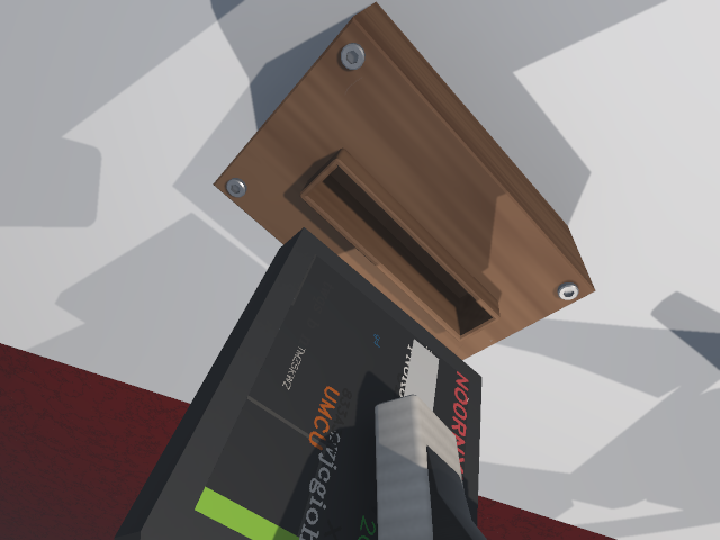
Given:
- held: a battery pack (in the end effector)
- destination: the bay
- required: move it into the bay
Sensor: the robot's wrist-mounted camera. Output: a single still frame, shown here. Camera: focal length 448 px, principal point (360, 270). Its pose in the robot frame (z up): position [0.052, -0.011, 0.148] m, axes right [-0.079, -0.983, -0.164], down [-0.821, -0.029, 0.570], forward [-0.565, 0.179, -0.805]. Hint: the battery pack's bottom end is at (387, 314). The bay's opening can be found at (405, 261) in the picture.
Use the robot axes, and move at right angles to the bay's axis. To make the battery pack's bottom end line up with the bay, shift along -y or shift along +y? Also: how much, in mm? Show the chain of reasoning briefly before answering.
Move right ≈ 2.2 mm, along [-0.16, -0.99, 0.00]
Move to the far side ≈ -2.7 mm, along [-0.99, 0.16, 0.00]
y: 2.2 × -0.99 + -2.7 × 0.16 = -2.6 mm
So: -y, 2.6 mm
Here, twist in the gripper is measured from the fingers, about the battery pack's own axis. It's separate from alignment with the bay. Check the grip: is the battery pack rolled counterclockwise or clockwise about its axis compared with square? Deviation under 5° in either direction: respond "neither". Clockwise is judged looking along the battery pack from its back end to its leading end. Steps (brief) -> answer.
Across its leading end, its midline runs from (294, 238) to (465, 379)
Square in the fingers, that would run from (323, 221) to (437, 386)
So it's rolled about 17° counterclockwise
So: counterclockwise
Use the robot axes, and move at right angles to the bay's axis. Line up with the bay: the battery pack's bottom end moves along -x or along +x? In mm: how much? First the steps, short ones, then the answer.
Move right ≈ 2.2 mm, along [-0.16, -0.99, 0.00]
Move to the far side ≈ -2.7 mm, along [-0.99, 0.16, 0.00]
x: 2.2 × -0.16 + -2.7 × -0.99 = 2.3 mm
So: +x, 2.3 mm
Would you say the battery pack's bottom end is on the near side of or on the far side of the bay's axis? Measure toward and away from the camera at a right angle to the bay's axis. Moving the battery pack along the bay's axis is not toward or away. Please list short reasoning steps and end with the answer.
Leading end at (387, 314), bay at (405, 261)
Gap along the axis ≈ 20.1 mm
Pushed straight in, it lands at (395, 267)
Its miss has a component of 8.1 px to the far side
Scale that way ≈ 2.99 px/mm
Offset = 8.1 / 2.99 = 2.7 mm
So: far side
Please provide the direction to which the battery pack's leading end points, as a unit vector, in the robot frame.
[0.11, -0.07, -0.99]
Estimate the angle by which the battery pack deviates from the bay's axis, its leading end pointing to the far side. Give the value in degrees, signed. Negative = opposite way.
-7
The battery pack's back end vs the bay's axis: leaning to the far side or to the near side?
far side
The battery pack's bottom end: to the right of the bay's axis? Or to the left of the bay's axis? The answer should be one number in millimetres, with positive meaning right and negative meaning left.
-2.2
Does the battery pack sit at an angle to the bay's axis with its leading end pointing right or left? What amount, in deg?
right, 3°
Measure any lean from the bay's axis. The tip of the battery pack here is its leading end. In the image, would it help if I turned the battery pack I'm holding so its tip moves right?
No
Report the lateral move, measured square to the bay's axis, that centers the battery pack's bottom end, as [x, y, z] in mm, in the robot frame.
[2.3, -2.6, 0.0]
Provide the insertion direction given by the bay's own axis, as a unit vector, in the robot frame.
[0.00, 0.00, -1.00]
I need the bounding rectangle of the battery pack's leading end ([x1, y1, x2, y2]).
[284, 228, 478, 383]
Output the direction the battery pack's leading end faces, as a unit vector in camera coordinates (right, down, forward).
[0.22, -0.65, 0.72]
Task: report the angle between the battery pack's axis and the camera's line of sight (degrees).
48°
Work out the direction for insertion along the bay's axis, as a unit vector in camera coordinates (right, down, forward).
[0.16, -0.57, 0.81]
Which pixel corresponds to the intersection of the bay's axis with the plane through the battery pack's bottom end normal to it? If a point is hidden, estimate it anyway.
(398, 307)
